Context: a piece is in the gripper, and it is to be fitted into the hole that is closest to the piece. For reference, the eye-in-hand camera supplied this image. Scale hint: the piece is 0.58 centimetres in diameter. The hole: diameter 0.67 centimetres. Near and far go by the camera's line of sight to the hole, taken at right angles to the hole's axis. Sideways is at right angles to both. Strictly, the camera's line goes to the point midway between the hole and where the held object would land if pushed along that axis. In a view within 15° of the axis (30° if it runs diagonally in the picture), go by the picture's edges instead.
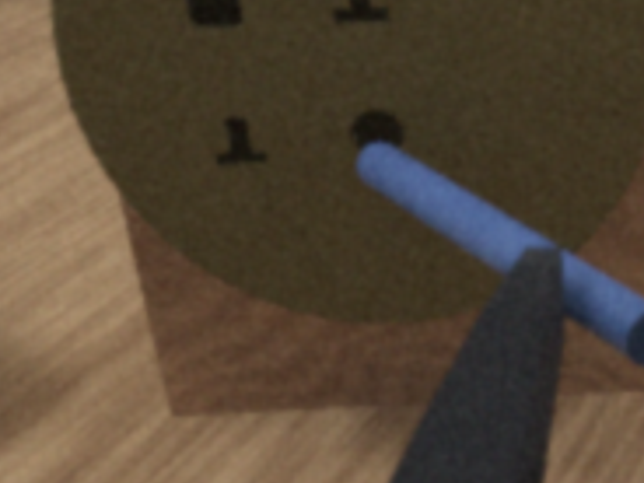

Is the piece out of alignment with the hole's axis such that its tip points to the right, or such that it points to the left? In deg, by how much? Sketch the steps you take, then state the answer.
Tip at [378, 164]
50 mm back along its center line: [566, 284]
If it were straight, that would be at [325, 347]
The difference has a component of 213.0 px to the right
At about 9.93 px/mm, that's 213.0 / 9.93 = 21.5 mm
Its tail end leans asin(21.5 / 50) = 25° that way, so its tip points to the left
Answer: 25° left
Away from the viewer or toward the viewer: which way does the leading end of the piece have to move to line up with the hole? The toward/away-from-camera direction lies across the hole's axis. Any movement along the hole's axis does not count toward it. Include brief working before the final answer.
Tip at [378, 164], hole at [378, 135]
Gap along the axis ≈ 3.1 mm
Pushed straight in, it lands at [381, 155]
Its miss has a component of 18.3 px away from the viewer
Scale that way ≈ 7.17 px/mm
Offset = 18.3 / 7.17 = 2.6 mm
Answer: Toward
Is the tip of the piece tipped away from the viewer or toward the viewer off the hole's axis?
Away
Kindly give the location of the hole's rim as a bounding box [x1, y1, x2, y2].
[352, 111, 404, 159]
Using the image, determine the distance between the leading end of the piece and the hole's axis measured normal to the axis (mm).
2.8
